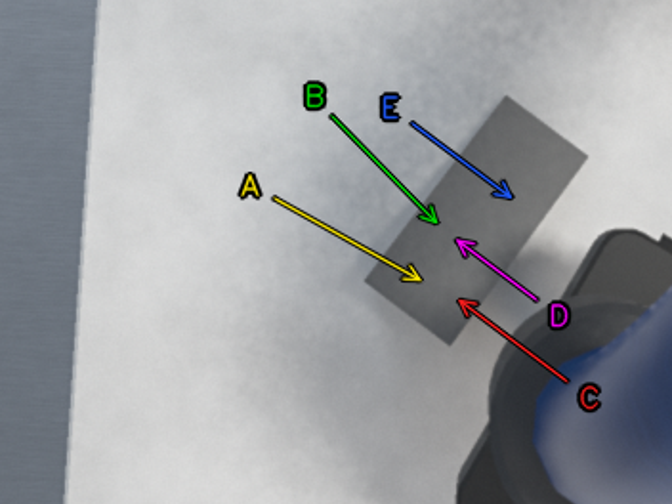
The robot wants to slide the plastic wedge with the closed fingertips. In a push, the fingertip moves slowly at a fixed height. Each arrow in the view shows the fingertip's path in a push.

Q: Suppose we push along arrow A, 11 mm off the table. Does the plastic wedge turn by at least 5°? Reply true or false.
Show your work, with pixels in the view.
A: The push goes from (274, 198) to (419, 279).
In the view, it goes mostly right.
The center of mass is at (459, 243).
The push's line passes below the center of mass.
Pushing right, below the center of mass, turns it counterclockwise.
Answer: true
